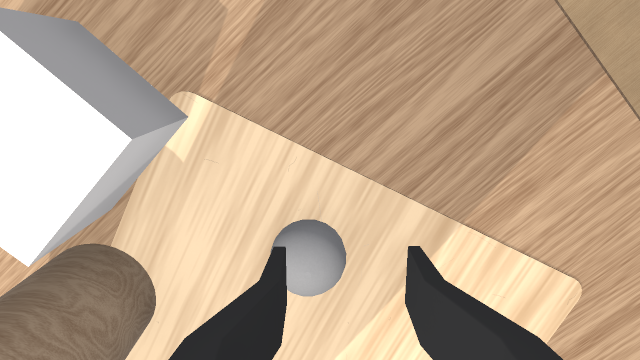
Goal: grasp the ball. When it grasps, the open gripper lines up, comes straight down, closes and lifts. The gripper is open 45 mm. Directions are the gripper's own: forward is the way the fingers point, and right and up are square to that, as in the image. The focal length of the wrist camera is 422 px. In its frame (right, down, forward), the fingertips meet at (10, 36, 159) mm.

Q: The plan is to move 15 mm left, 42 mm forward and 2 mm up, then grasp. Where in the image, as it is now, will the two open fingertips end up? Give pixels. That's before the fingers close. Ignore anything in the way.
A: (261, 228) and (357, 228)

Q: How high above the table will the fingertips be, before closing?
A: 7 mm

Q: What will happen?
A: It's held firmly, and lifts cleanly.

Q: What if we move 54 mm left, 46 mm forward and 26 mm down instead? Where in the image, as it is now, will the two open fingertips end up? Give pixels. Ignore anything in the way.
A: (186, 278) and (277, 278)

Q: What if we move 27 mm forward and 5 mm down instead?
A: (291, 256) and (393, 256)

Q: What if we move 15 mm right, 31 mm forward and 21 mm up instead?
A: (325, 196) and (429, 195)
